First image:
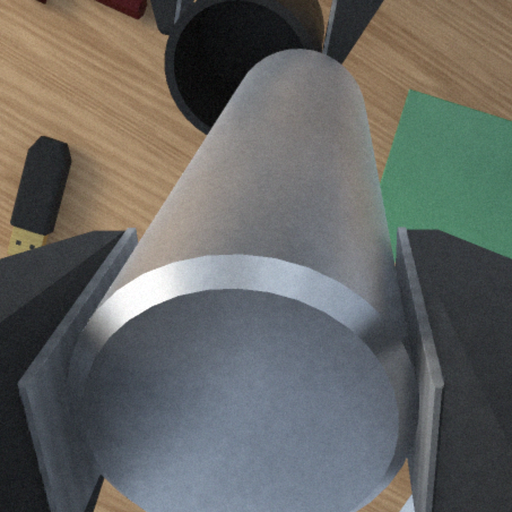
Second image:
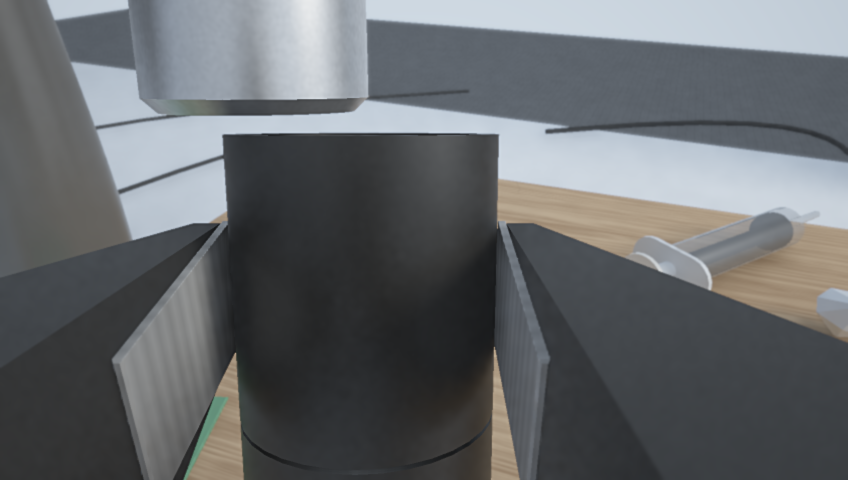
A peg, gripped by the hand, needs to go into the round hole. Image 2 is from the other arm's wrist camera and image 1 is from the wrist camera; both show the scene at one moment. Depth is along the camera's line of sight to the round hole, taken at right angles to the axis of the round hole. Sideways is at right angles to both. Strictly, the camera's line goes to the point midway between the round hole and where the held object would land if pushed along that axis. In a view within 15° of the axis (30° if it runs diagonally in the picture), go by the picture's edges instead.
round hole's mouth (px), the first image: (241, 72)
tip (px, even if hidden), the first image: (300, 116)
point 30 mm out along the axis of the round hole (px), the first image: (220, 109)
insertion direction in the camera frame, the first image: [0.02, -0.50, 0.86]
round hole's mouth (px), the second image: (363, 133)
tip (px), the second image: (260, 111)
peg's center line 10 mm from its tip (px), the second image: (255, 38)
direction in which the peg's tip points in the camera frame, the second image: [0.00, 0.97, 0.25]
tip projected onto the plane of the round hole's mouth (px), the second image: (261, 133)
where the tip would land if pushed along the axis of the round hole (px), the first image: (300, 112)
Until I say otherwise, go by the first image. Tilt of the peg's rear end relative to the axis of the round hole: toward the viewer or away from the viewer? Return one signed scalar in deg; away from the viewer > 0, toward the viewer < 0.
-4
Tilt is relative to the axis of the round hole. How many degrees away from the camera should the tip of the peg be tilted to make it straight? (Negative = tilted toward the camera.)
-4°
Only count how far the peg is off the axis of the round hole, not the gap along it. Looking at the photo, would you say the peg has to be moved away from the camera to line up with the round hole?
No
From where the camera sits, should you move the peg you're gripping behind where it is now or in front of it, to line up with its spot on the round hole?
In front
